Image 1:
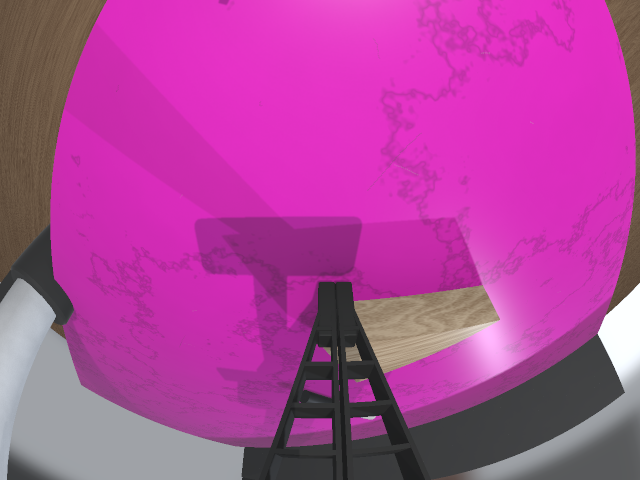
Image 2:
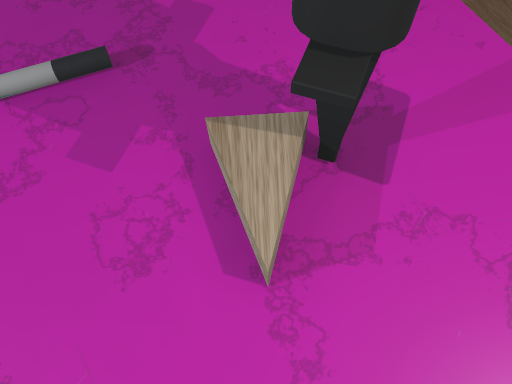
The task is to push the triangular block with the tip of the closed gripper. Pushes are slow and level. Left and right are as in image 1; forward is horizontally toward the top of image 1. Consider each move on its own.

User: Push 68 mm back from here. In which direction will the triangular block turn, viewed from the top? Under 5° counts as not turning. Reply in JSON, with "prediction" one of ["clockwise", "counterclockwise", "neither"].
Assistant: {"prediction": "counterclockwise"}

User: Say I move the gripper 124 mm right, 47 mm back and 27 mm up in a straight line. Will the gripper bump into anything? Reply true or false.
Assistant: true

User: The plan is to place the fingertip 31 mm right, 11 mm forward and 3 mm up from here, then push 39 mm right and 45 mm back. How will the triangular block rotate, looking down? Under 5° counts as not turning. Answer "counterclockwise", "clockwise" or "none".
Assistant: clockwise

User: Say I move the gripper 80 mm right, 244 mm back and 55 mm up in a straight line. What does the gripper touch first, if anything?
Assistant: The triangular block

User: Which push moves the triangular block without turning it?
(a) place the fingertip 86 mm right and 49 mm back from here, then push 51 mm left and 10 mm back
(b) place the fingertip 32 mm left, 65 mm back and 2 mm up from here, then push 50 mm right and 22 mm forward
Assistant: (b)

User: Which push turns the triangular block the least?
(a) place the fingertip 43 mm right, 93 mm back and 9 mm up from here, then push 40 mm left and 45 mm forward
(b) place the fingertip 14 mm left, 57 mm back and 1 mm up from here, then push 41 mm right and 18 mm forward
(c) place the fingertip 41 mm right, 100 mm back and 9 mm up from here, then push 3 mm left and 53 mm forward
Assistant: (b)

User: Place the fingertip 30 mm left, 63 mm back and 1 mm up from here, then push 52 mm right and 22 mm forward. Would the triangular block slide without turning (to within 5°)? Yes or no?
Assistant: Yes

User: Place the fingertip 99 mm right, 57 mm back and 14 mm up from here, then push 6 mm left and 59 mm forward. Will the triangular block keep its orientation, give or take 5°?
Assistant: No.

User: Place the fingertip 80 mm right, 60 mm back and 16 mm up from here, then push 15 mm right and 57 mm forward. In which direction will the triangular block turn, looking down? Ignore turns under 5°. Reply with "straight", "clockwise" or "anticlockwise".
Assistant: anticlockwise

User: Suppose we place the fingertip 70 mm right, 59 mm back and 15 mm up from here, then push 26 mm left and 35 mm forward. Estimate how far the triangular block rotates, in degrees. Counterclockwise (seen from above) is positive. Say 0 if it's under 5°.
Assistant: 32

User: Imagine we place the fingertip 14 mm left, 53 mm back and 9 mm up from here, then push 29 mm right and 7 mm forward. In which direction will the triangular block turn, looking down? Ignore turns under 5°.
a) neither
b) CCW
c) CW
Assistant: a

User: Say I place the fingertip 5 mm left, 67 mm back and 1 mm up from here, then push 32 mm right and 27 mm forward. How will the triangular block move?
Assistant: It slides along with almost no turn.
